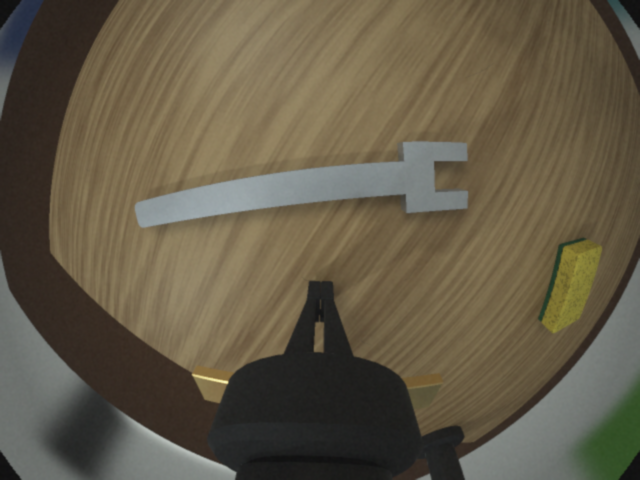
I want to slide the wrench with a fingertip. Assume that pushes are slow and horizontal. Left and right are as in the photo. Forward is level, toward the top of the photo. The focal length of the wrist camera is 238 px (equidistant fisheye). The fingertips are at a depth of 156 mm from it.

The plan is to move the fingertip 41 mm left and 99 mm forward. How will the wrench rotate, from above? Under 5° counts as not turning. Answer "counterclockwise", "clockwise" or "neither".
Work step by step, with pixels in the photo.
The push goes from (320, 292) to (249, 138).
In the photo, it goes mostly up.
The center of mass is at (302, 185).
The push's line passes left of the center of mass.
Pushing up, left of the center of mass, turns it clockwise.
Answer: clockwise
